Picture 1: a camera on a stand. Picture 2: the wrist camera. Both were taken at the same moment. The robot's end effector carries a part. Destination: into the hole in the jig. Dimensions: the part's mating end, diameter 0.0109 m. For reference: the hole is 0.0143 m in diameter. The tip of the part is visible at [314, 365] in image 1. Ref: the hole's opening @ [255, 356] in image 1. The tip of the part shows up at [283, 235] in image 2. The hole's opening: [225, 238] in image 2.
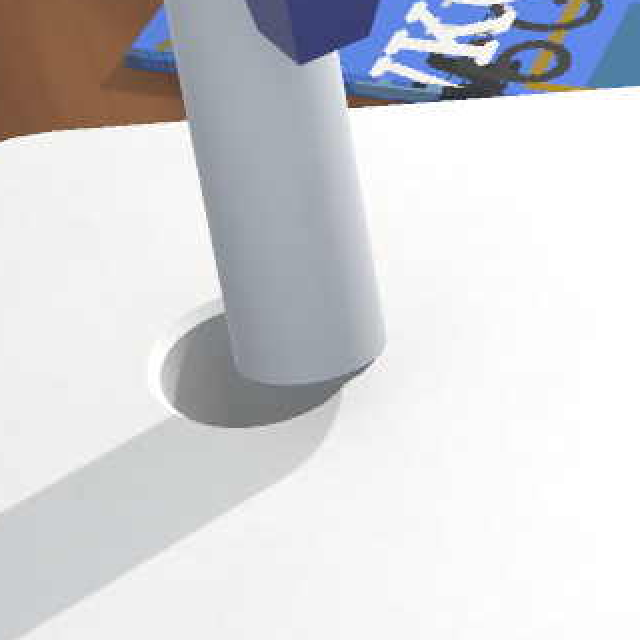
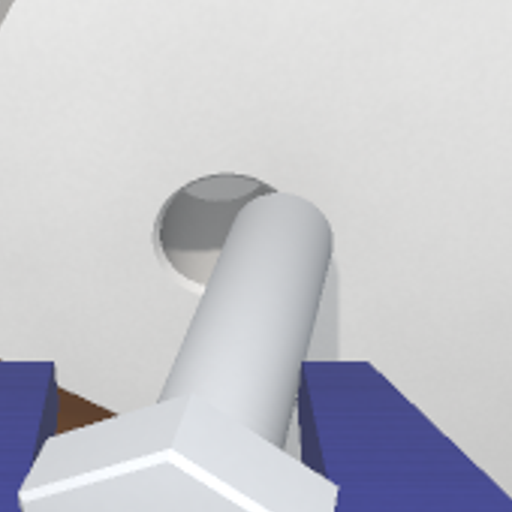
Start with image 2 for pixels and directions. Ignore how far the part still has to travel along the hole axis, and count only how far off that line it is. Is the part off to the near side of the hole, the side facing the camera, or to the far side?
near
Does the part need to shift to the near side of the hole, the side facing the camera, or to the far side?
far
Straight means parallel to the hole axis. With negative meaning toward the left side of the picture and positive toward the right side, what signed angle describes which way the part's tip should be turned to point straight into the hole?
-12.4°
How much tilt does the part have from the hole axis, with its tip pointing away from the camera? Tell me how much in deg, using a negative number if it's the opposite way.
7.5
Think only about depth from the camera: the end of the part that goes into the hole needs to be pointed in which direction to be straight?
Toward the camera
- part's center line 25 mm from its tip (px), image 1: [254, 38]
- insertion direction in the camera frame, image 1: [0.04, 0.79, 0.61]
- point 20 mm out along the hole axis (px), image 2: [232, 355]
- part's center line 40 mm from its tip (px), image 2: [204, 471]
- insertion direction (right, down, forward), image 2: [0.00, -0.69, 0.73]
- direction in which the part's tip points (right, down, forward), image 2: [0.23, -0.59, 0.77]
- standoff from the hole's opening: 2.1 mm
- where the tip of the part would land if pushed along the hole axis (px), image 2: [281, 225]
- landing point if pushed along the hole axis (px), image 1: [318, 387]
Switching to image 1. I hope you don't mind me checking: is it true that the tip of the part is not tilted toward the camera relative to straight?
No
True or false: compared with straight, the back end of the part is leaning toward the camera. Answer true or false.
false
